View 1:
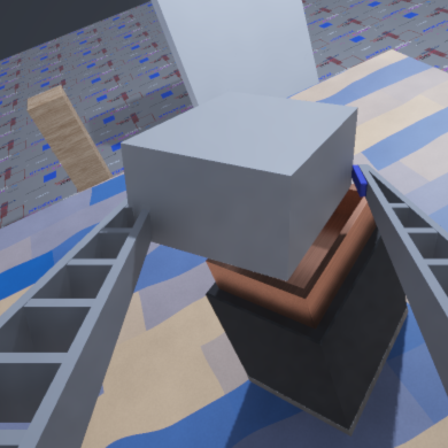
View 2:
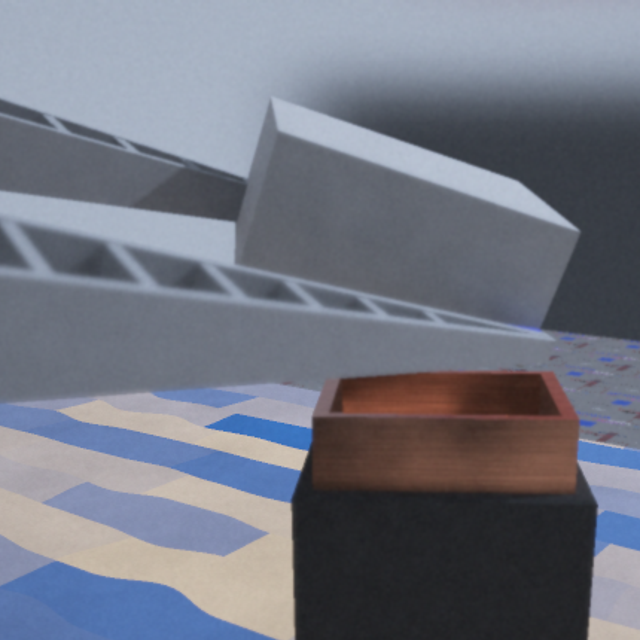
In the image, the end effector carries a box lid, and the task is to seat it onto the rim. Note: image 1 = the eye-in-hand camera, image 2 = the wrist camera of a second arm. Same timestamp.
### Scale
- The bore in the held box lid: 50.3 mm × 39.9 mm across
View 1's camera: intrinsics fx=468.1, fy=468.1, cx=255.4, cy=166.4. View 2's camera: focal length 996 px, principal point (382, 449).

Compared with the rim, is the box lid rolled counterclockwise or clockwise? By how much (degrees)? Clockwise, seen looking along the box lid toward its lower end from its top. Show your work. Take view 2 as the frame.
Across its lower end, its midline runs from (234, 250) to (495, 328)
Matched to the rim, that would run from (236, 244) to (499, 336)
So it's rolled about 11° counterclockwise
So: counterclockwise, 11 degrees
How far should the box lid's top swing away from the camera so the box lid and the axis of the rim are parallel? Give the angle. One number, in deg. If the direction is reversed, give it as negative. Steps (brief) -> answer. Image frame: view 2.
If it were straight, the box lid would be seen about 81° from end-on
It's seen about 76° from end-on
Its top leans 81 - 76 = 5° closer to the camera, so its lower end points farther from the camera
So: 5
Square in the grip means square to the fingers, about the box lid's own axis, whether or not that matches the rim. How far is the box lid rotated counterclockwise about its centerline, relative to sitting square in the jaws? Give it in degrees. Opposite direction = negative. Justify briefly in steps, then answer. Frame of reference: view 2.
Across its lower end, its midline runs from (234, 250) to (495, 328)
Square in the fingers, that would run from (248, 271) to (471, 307)
So it's rolled about 26° clockwise
So: -26
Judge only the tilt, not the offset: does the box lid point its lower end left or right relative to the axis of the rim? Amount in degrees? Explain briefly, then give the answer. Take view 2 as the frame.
Lower end at (369, 290)
20 mm back along its center line: (404, 190)
If it were straight, that would be at (369, 183)
The difference has a component of 35.1 px right
At about 5.39 px/mm, that's 35.1 / 5.39 = 6.5 mm
Its top leans asin(6.5 / 20) = 19° that way, so its lower end points left
So: left, 19 degrees
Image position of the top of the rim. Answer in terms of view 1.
(292, 223)
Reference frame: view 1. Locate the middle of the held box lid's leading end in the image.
(252, 209)
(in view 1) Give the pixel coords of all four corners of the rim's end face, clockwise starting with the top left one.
(282, 169), (376, 188), (305, 299), (205, 260)
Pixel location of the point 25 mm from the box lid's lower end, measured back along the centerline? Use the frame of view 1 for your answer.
(252, 126)
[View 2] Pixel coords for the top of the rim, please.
(442, 391)
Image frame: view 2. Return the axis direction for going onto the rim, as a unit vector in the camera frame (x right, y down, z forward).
[0.00, 0.95, 0.30]
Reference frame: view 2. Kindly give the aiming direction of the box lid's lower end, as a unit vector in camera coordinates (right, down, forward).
[-0.33, 0.87, 0.38]
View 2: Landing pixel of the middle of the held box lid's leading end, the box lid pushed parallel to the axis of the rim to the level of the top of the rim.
(369, 391)
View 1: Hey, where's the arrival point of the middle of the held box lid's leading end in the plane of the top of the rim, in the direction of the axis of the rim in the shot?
(269, 256)
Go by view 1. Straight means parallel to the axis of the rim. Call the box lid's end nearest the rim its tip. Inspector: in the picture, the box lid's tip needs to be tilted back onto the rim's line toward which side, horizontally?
Right
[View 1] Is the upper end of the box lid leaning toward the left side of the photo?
No
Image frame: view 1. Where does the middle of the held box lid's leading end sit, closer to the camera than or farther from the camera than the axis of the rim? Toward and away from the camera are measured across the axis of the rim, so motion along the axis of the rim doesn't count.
closer
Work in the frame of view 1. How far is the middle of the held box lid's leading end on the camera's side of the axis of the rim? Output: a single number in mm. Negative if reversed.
10.5
